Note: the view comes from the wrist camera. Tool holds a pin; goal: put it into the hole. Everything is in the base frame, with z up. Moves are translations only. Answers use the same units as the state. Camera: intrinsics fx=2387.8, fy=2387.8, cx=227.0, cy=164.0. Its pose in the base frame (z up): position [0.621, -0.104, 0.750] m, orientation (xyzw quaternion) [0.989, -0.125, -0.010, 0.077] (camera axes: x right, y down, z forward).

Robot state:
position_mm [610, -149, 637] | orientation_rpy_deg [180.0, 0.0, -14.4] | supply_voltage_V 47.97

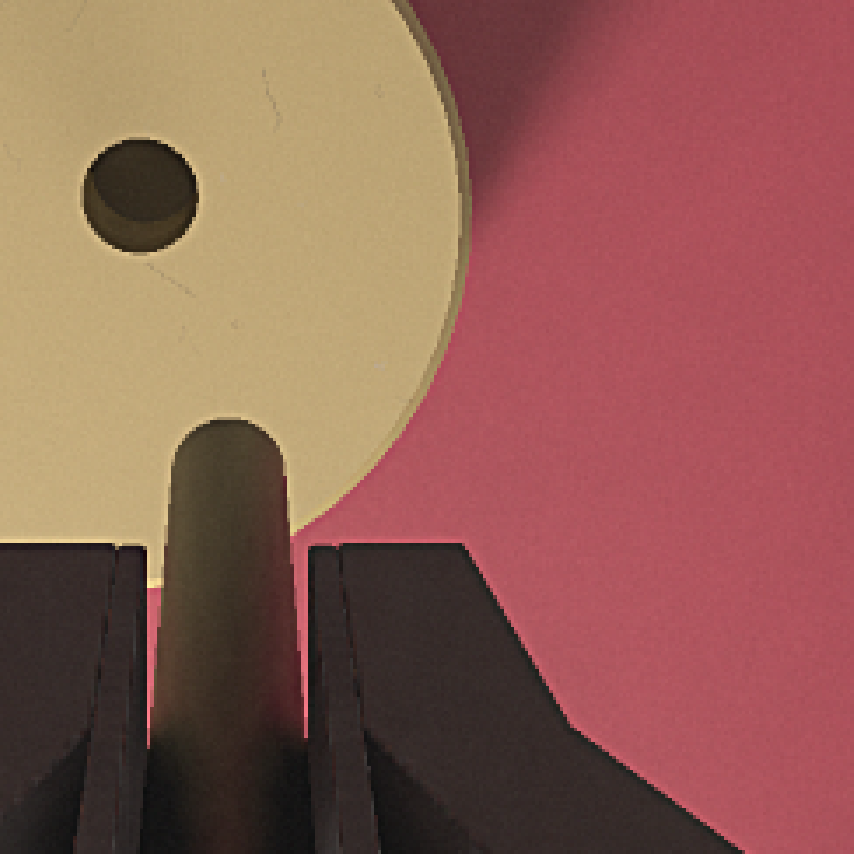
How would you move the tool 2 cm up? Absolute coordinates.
[610, -149, 657]

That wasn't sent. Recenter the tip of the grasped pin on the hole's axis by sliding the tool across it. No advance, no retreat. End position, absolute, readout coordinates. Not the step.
[606, -134, 637]

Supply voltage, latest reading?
47.97 V
